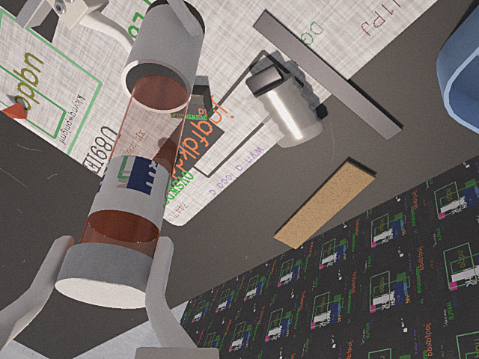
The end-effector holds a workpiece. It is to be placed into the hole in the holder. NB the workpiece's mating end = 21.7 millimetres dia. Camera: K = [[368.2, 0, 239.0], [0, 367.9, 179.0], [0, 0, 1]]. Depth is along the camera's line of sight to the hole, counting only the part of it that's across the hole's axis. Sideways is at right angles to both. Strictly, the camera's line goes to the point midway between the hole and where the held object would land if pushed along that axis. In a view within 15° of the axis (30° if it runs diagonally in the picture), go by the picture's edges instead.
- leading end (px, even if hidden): (162, 94)
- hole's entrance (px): (156, 88)
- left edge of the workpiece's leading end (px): (137, 86)
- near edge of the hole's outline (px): (163, 65)
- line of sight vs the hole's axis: 45°
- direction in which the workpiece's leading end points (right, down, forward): [0.08, -0.82, 0.57]
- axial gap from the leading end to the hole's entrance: 2.1 mm
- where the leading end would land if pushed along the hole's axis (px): (163, 91)

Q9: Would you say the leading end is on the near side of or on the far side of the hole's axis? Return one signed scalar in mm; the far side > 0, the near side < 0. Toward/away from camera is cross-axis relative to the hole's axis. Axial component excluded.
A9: 0.3

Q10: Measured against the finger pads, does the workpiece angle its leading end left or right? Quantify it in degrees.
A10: 4° right
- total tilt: 0°
